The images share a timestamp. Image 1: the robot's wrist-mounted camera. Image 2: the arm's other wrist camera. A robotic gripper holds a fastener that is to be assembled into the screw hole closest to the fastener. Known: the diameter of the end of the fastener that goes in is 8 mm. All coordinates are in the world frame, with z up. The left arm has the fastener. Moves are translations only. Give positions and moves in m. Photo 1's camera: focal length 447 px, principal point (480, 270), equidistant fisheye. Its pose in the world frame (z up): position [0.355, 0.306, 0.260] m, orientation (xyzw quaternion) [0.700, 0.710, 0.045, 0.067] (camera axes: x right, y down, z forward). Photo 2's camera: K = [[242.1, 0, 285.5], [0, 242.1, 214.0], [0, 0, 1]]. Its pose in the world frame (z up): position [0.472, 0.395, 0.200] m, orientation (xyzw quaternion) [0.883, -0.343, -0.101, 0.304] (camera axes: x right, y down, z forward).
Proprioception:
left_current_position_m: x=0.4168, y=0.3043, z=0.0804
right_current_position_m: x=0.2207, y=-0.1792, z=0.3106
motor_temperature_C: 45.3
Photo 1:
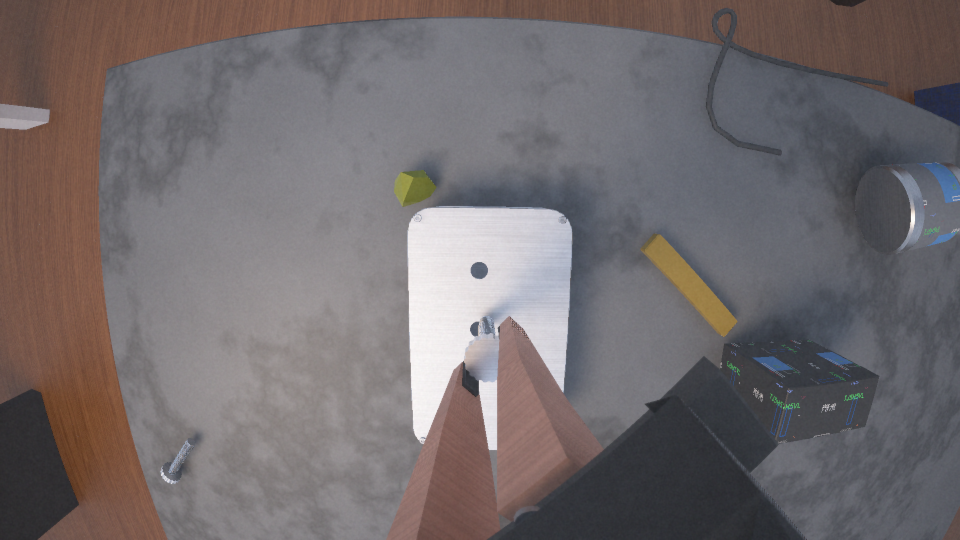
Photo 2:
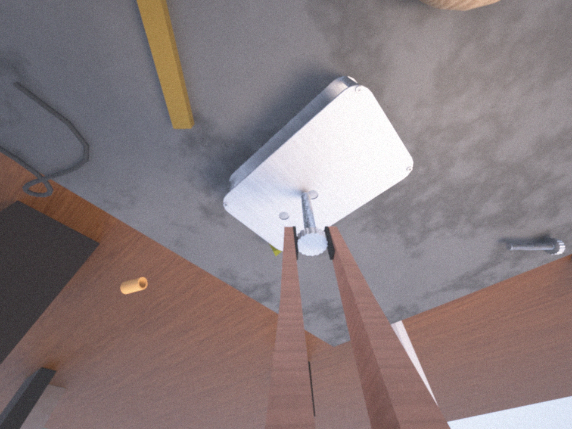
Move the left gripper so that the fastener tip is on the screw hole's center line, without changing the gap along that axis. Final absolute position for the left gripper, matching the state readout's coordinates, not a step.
x=0.4211, y=0.3002, z=0.0804
